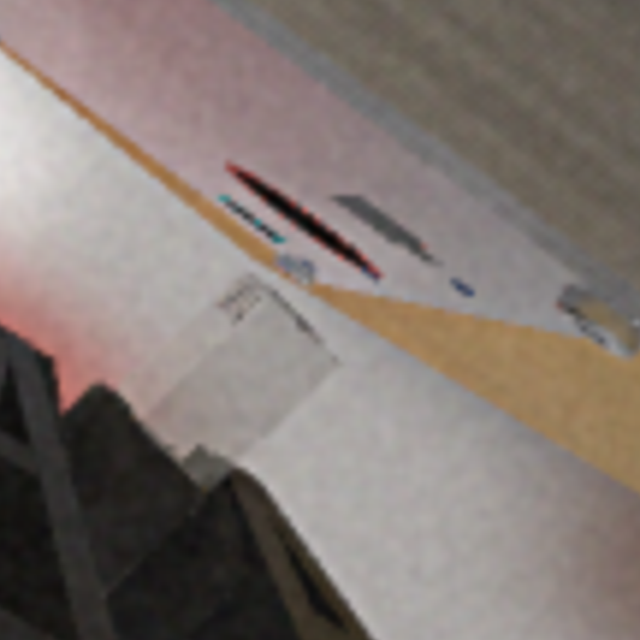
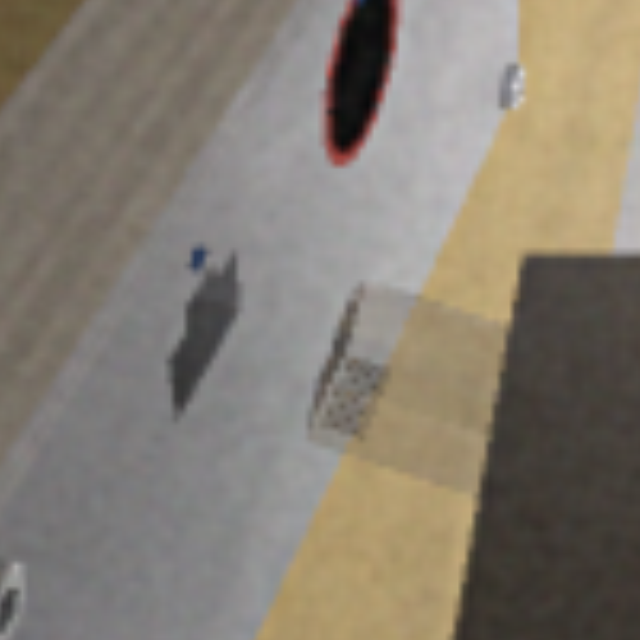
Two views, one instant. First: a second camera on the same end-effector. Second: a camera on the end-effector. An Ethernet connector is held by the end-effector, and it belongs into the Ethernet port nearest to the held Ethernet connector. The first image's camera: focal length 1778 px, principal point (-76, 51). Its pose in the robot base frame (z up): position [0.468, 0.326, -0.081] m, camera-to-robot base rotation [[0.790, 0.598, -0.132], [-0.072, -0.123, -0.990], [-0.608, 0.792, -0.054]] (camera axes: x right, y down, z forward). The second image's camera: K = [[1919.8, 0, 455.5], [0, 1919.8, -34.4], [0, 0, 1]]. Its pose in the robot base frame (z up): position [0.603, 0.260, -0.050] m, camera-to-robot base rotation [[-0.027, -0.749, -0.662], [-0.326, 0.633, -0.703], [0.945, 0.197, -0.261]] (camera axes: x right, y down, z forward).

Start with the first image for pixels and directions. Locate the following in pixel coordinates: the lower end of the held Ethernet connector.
(288, 308)

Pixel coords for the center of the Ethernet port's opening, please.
(377, 221)

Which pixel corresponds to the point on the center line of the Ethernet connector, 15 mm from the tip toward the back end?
(152, 436)

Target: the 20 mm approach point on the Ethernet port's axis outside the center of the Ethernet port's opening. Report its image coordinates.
(227, 422)

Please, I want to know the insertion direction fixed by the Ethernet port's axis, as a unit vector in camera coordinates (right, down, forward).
[0.61, -0.79, 0.05]

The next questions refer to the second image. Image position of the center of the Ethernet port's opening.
(206, 334)

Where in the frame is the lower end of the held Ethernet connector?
(335, 356)

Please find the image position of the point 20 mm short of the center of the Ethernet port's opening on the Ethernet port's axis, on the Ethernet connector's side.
(453, 401)

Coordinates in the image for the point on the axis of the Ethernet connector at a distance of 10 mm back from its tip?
(459, 399)

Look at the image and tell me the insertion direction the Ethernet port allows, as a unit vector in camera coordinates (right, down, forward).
[-0.95, -0.20, 0.26]

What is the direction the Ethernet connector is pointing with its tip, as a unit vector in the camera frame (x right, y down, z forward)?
[-0.95, -0.29, 0.12]

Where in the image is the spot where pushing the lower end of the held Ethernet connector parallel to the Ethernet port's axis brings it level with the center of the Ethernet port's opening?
(218, 325)

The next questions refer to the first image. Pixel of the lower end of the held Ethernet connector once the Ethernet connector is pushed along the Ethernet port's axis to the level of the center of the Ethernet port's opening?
(360, 212)

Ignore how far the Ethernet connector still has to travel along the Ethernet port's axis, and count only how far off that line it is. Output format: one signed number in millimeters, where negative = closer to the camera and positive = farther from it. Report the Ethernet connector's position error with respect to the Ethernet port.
1.8

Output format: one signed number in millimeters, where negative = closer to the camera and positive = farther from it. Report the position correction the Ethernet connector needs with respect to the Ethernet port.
-1.8

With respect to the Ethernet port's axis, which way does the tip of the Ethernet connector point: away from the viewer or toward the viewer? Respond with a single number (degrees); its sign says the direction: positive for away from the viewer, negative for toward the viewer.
-1

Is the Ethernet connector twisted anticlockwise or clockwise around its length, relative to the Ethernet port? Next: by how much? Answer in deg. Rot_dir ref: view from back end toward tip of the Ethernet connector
8° clockwise

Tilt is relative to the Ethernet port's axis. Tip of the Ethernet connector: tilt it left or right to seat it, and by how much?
Left by 10°

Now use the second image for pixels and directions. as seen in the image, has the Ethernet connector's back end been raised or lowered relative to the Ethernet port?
it's been lowered.
